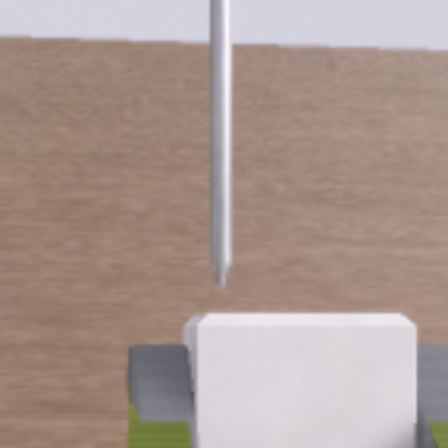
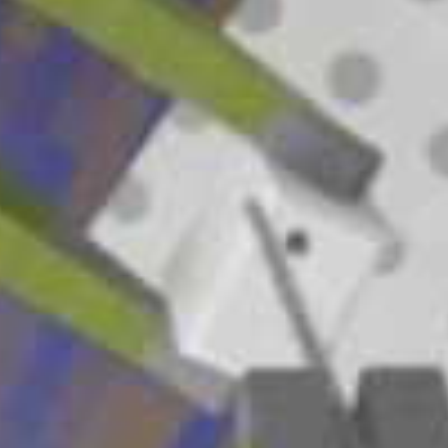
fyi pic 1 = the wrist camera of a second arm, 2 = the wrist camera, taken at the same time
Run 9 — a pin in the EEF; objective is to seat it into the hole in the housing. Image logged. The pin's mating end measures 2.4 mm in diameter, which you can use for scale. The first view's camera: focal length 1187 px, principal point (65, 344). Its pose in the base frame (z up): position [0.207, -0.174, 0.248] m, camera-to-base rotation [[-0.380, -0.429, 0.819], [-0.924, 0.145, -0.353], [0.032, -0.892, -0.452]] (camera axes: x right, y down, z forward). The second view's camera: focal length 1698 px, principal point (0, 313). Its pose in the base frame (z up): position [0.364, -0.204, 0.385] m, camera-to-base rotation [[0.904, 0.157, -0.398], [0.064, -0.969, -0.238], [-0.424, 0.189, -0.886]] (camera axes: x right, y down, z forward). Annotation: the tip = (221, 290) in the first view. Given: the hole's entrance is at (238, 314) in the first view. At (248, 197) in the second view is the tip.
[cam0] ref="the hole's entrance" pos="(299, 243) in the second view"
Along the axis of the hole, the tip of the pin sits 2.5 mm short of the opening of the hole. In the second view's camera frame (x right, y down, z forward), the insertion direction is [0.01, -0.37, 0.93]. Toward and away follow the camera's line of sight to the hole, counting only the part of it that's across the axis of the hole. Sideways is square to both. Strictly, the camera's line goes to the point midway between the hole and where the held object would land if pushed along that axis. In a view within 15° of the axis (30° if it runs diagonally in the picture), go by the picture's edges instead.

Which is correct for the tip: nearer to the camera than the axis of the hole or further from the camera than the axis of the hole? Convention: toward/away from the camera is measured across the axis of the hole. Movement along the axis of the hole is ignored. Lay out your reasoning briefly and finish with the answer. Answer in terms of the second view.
The second view: tip at (248, 197), hole at (299, 243)
The first view: tip at (221, 290), hole at (238, 314)
Let g be the gap along the axis, d the offset away from the second view's camera, and s the offset to the right in the second view
s ≈ -3.2 mm
In the second view it looks -7.3 mm out along the axis: 0.37 g + 0.93 d + 0.02 s = -7.3
In the first view it looks 2.6 mm out along the axis: 1.0 g - 0.01 d - 0.01 s = 2.6
Solving: g = 2.5 mm, d = -8.8 mm
=> nearer
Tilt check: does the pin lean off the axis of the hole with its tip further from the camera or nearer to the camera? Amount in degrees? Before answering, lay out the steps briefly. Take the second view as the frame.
If it were straight, the pin would be seen about 20° from end-on
It's seen about 20° from end-on
Its rear end leans 20 - 20 = 0°
=> 0°
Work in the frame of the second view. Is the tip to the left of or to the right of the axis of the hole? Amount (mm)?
left, 3.2 mm
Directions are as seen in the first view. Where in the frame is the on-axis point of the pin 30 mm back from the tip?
(221, 13)
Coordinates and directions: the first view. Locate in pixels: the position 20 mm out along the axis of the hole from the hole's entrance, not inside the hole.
(238, 141)
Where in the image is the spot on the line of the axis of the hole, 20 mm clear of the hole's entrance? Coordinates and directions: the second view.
(328, 305)
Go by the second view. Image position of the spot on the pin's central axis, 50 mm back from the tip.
(320, 371)
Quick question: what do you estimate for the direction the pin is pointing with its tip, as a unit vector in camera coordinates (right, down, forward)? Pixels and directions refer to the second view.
[0.01, -0.37, 0.93]
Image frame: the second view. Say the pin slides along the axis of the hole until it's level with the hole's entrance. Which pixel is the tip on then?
(245, 190)
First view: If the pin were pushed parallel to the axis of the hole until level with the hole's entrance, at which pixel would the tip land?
(221, 312)
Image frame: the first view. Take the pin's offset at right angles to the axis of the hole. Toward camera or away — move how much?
9.2 mm away from the camera.
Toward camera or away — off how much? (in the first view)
9.2 mm toward the camera.
